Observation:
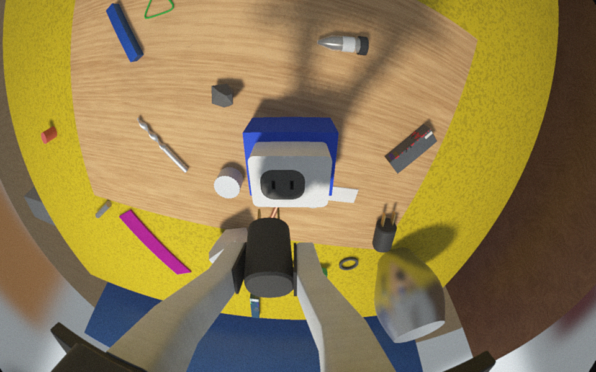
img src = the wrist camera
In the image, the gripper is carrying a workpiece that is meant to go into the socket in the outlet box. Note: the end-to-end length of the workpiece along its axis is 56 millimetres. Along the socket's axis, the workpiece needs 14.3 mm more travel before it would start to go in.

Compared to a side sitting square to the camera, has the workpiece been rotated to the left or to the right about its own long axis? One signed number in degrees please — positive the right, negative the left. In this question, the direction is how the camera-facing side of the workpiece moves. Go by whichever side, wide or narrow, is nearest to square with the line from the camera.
-5.1
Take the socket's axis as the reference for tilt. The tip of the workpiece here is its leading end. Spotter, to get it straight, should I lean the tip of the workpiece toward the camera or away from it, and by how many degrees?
Away from the camera, 1.8°
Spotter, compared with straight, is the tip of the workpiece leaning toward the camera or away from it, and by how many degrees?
Toward the camera, 1.8°
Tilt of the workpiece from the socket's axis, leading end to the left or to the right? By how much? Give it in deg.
5.2 deg left
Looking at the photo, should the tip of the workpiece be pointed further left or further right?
It should be pointed further right.
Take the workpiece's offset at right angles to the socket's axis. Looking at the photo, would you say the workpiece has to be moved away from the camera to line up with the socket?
No
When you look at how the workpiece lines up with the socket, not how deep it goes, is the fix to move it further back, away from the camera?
No
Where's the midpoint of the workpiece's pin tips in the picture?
(269, 211)
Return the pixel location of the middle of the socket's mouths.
(282, 185)
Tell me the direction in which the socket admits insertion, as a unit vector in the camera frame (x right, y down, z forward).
[0.00, -0.54, 0.84]
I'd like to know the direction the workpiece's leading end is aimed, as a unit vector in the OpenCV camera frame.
[-0.09, -0.58, 0.81]
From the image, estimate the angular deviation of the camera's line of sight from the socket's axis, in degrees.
33.9
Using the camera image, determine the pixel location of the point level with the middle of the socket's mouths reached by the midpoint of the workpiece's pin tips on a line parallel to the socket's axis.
(270, 198)
